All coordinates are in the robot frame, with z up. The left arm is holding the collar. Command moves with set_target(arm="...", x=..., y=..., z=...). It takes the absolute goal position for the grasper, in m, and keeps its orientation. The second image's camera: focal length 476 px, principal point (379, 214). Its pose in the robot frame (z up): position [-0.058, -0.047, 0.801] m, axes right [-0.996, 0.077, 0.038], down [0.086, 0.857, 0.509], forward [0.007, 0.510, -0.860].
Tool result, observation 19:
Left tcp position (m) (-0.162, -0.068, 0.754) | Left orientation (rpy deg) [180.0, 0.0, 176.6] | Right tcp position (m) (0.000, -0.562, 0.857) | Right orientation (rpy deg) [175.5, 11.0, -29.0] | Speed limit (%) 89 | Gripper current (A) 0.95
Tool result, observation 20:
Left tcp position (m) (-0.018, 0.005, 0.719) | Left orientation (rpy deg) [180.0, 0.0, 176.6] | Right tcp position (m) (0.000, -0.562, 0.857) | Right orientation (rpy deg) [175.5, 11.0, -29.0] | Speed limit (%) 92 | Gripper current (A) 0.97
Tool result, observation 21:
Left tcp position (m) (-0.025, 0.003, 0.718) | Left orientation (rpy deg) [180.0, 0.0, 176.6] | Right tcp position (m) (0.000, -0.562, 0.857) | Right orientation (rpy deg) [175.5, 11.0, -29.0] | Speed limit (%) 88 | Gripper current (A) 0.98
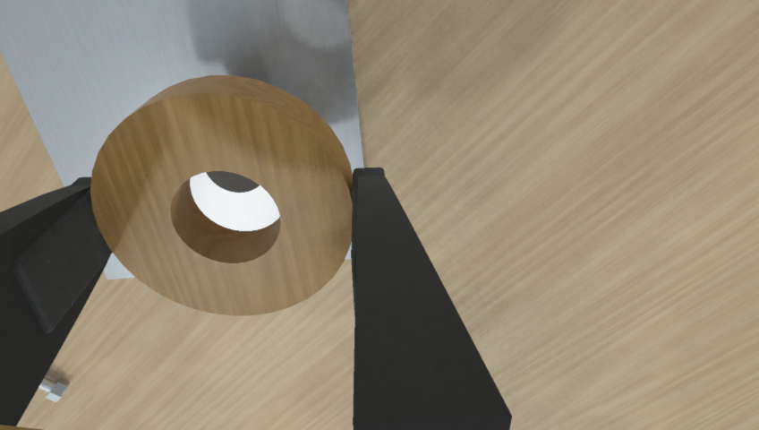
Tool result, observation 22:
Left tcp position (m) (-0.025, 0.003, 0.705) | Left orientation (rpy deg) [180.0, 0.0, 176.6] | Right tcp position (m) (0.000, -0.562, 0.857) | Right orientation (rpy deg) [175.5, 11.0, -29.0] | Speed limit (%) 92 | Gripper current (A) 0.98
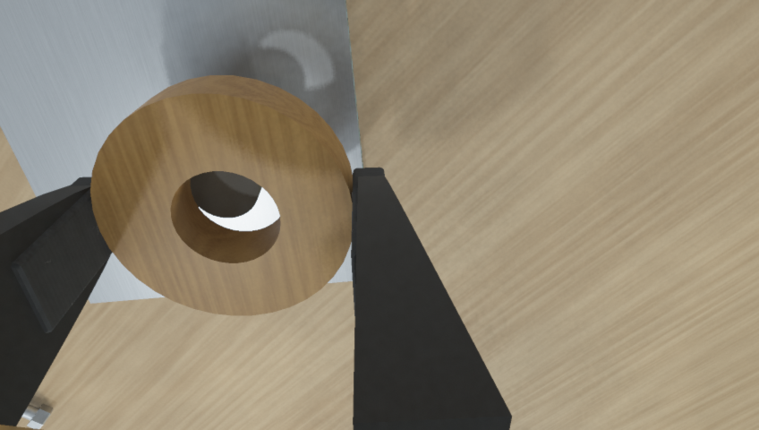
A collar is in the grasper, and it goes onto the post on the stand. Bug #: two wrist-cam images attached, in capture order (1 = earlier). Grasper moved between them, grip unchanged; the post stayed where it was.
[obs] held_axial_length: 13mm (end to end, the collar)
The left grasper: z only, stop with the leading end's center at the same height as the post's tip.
set_target(arm="left", x=-0.025, y=0.003, z=0.703)
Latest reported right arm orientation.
[175.5, 11.0, -29.0]
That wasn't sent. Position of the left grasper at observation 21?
(-0.025, 0.003, 0.718)
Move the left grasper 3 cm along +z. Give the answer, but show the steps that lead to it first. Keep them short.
Now at (-0.025, 0.003, 0.705)
Move by (0.000, 0.000, 0.030)
x: -0.025 + 0.000 = -0.025
y: 0.003 + 0.000 = 0.003
z: 0.705 + 0.030 = 0.735
Final answer: set_target(arm="left", x=-0.025, y=0.003, z=0.735)
